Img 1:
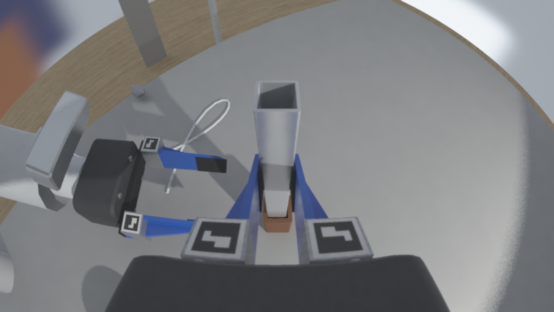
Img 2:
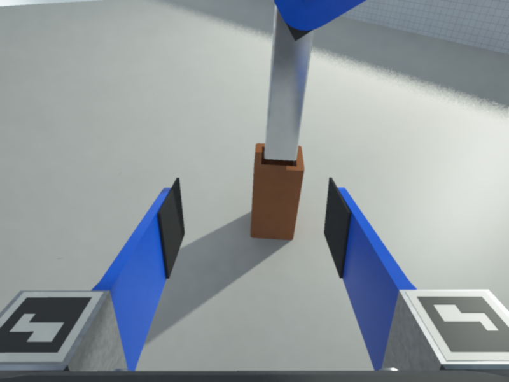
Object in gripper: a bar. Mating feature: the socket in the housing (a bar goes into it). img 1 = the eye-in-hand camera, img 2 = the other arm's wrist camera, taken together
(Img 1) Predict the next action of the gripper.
Shift the bar 0.8 mm right. Then push it straight in.
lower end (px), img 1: (276, 207)
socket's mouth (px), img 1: (277, 208)
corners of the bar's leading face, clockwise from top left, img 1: (267, 199), (285, 199), (286, 216), (267, 216)
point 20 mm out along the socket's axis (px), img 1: (277, 200)
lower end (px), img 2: (280, 151)
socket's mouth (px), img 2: (278, 156)
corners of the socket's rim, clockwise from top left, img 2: (262, 146), (295, 148), (296, 166), (261, 164)
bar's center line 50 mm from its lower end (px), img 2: (291, 40)
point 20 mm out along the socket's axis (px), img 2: (282, 118)
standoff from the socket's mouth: 3.0 mm
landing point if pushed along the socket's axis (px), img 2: (279, 156)
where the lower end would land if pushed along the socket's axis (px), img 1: (276, 209)
